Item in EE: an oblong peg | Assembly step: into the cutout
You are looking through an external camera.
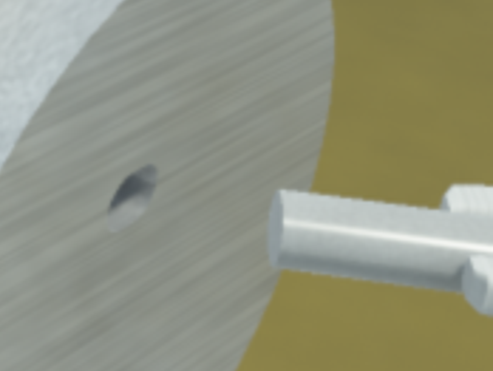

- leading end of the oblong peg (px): [275, 228]
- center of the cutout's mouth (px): [132, 198]
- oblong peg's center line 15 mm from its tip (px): [396, 244]
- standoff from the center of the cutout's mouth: 20.4 mm
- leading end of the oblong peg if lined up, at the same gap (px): [267, 259]
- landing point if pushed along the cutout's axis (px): [138, 167]

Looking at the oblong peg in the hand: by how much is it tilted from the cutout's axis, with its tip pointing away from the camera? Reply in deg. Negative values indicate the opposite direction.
-28

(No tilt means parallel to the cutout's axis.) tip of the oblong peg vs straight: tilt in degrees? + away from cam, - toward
-28°

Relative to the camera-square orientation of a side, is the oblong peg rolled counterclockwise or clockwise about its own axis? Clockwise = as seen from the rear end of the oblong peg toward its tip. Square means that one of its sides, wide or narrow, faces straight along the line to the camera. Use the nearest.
counterclockwise

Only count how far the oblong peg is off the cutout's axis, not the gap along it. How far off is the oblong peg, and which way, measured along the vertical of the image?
4.2 mm toward the top

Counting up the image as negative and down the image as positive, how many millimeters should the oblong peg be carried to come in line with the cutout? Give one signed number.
+4.2 mm

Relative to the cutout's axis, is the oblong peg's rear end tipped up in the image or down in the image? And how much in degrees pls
17° up

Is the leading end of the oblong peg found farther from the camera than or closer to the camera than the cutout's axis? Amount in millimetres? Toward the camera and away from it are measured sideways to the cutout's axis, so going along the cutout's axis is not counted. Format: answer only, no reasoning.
2.6 mm closer

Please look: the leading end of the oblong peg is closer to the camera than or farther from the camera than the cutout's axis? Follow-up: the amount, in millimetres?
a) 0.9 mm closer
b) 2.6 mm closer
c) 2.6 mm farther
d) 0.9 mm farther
b
